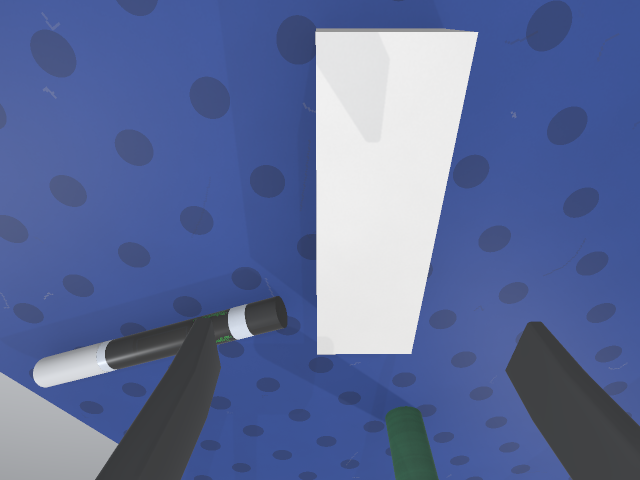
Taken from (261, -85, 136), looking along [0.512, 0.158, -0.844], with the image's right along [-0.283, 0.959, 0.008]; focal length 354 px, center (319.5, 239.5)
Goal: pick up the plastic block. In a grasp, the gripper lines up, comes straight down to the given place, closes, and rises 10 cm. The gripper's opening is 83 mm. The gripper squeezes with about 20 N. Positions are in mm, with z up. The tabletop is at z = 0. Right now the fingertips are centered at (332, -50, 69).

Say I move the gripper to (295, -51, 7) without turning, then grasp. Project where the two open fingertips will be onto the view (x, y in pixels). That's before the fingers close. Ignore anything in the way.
(267, 147) and (488, 152)

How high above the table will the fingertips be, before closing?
7 mm

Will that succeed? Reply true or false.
true

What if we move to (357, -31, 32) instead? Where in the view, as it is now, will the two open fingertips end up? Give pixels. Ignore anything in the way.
(277, 323) and (478, 325)

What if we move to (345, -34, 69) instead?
(263, 383) and (536, 385)
